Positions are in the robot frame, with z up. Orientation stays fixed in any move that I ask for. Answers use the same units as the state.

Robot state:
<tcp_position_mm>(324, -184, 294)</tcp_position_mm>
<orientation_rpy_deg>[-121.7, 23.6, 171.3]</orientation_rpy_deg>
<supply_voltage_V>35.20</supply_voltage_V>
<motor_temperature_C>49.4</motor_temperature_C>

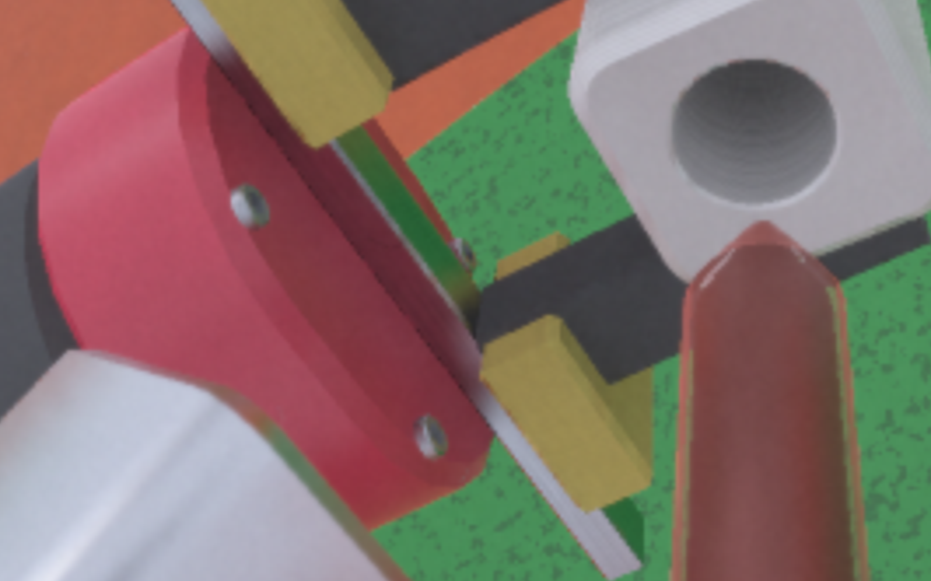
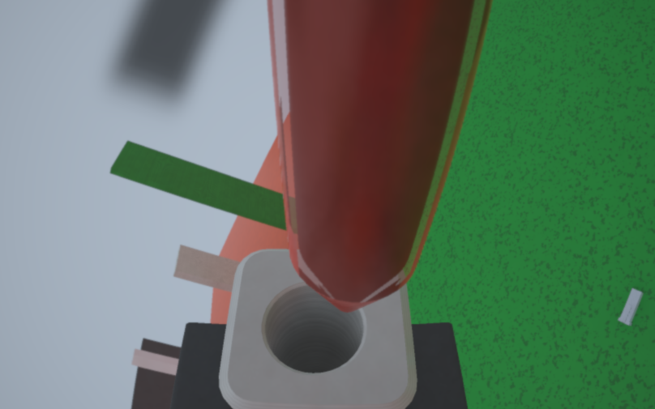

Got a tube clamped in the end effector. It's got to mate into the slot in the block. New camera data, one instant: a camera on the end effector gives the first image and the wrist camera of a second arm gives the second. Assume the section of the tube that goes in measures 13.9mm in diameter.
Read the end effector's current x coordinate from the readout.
324 mm
